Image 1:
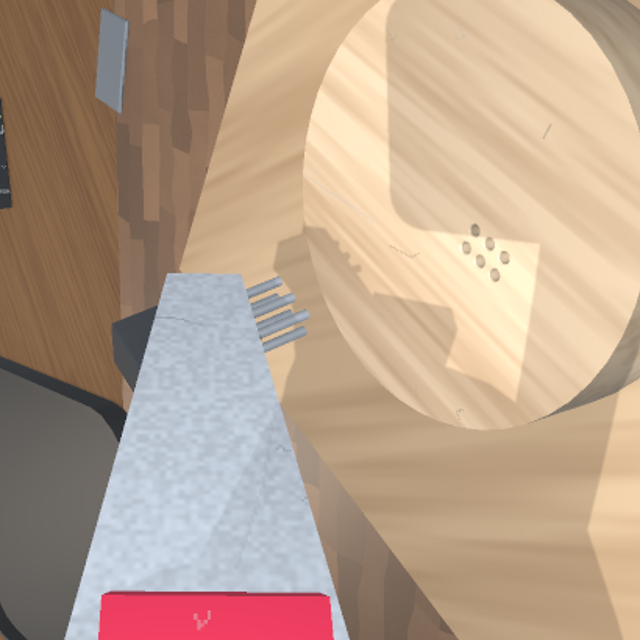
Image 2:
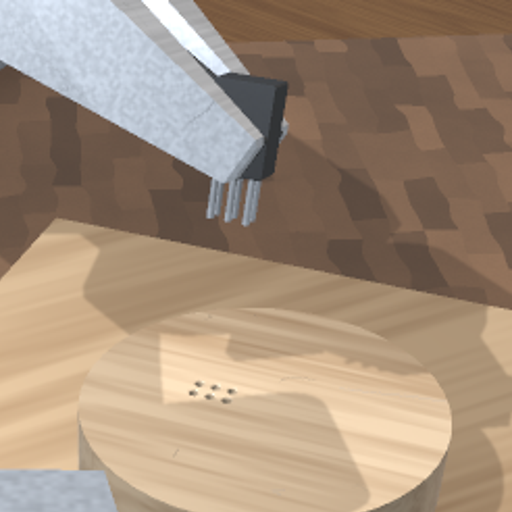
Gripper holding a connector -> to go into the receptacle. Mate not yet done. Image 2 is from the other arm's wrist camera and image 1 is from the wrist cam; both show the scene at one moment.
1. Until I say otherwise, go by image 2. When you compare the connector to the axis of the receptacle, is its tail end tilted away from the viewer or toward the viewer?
Away
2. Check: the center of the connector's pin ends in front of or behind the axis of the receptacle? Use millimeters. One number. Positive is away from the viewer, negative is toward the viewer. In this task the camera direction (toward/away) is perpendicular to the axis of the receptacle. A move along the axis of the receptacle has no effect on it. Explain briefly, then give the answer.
Image 2: tip at (230, 219), receptacle at (213, 391)
Image 1: tip at (292, 305), receptacle at (484, 252)
Let g be the gap along the axis, d the offset away from image 2's camera, and s the offset to the right in image 2
s ≈ 1.0 mm
In image 2 it looks 32.1 mm out along the axis: 0.82 g + 0.57 d = 32.1
In image 1 it looks 2.3 mm across the axis (down is positive): 0.87 d - 0.49 s = 2.3
Solving: g = 36.9 mm, d = 3.2 mm
Final answer: 3.2
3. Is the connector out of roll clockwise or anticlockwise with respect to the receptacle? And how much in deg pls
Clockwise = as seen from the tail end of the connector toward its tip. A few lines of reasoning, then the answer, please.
Across its tip, its midline runs from (210, 215) to (250, 223)
Matched to the receptacle, that would run from (210, 215) to (251, 223)
So it's rolled about 1° clockwise
Final answer: 1° clockwise
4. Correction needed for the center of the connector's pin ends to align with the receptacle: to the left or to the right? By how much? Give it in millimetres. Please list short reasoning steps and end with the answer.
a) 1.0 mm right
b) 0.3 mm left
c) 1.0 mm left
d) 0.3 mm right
Tip at (230, 219), receptacle at (213, 391)
Gap along the axis ≈ 36.8 mm
Pushed straight in, it lands at (218, 383)
Its miss has a component of 5.1 px to the right
Scale that way ≈ 4.94 px/mm
Offset = 5.1 / 4.94 = 1.0 mm
Final answer: c
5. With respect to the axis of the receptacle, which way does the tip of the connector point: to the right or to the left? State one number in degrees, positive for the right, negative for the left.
-4
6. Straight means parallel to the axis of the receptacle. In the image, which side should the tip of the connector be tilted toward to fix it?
Right
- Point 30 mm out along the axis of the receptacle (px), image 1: (337, 280)
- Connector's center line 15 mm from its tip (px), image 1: (198, 344)
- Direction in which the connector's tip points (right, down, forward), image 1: [0.87, -0.35, 0.33]
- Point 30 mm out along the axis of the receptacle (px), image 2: (222, 260)
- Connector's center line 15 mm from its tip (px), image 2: (243, 137)
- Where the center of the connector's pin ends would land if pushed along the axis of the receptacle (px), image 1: (475, 268)
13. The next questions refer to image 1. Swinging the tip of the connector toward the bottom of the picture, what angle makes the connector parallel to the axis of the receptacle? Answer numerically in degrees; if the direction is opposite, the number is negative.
10
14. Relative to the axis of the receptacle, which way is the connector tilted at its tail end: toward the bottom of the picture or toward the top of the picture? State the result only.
Down
